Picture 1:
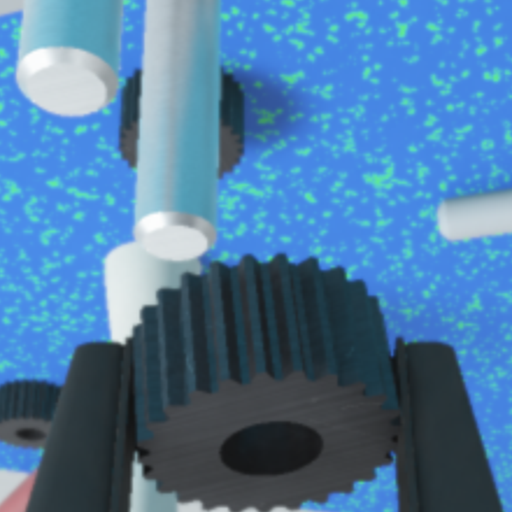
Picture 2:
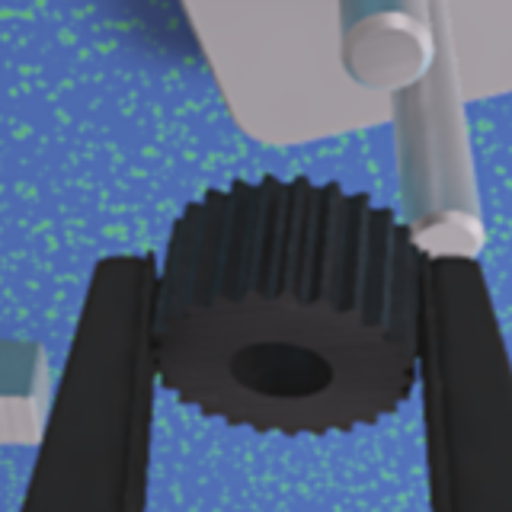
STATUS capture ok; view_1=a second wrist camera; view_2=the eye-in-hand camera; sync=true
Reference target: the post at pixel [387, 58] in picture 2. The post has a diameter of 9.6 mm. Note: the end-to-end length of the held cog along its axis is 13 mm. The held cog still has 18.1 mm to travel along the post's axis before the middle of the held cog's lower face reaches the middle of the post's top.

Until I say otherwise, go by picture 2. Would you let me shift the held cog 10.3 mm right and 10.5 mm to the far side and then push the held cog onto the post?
Not yet. That move goes the wrong way. Swing the held cog's tail end 6 degrees right and 8 degrees to the near side, pivoting on its leading end. Shift the held cog 10.3 mm right and 10.5 mm to the near side. Then slide it straight on.
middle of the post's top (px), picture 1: (175, 243)
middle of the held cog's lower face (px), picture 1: (258, 336)
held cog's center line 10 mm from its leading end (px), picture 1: (268, 420)
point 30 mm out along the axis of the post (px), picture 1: (166, 487)
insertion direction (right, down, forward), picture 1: [0.00, -0.90, 0.44]
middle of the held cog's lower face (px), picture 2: (294, 257)
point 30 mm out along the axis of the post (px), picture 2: (406, 260)
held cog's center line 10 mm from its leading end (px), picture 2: (284, 341)
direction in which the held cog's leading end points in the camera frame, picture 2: [0.10, -0.81, 0.58]
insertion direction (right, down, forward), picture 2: [0.00, -0.71, 0.70]
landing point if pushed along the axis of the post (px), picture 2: (294, 143)
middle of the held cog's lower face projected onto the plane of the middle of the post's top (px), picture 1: (257, 186)
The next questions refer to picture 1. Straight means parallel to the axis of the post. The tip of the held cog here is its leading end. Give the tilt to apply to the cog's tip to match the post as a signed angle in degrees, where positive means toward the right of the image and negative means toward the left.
+5°
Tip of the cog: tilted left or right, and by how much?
Left by 5°
